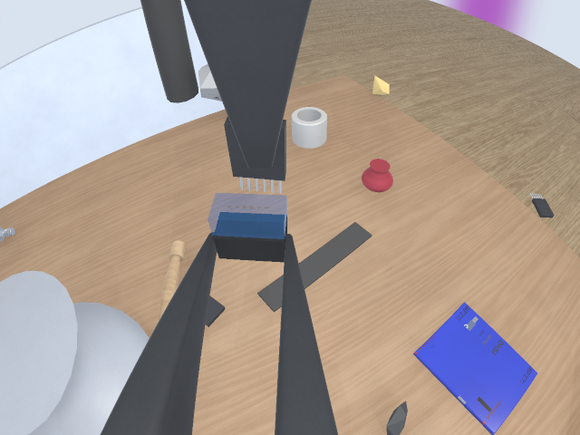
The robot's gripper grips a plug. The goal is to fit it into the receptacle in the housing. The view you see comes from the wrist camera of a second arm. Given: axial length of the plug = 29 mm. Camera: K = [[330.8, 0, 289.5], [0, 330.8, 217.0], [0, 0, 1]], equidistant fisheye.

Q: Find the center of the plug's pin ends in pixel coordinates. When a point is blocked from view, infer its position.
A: (261, 190)
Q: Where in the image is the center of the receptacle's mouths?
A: (247, 206)
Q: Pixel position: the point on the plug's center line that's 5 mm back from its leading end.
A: (260, 180)
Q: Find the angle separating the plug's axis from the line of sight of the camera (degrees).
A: 40
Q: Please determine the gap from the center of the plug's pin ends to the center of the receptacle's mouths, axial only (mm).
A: 5.1
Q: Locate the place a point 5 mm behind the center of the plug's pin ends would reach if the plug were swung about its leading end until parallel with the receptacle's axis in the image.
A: (260, 179)
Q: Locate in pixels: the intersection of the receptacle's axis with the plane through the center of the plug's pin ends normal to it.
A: (246, 196)
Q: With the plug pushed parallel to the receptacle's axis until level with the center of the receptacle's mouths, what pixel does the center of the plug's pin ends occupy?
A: (262, 201)
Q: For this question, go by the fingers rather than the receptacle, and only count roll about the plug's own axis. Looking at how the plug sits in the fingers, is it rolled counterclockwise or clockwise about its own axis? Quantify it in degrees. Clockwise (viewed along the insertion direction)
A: 10 degrees clockwise
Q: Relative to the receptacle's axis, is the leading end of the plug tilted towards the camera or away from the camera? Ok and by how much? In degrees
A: 7 degrees away
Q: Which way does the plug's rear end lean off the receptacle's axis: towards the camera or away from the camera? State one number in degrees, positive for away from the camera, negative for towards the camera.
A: -7
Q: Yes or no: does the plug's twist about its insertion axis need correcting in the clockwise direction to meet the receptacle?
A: No
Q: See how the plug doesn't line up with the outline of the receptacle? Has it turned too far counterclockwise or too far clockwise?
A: clockwise
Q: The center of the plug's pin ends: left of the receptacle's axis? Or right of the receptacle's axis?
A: Right
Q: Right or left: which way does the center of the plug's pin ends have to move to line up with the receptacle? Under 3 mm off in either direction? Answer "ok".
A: Left
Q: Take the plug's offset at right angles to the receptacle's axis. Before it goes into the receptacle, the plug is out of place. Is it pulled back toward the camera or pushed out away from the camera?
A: Pushed out
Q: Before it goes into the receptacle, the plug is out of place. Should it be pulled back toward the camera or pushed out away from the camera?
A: Pulled back
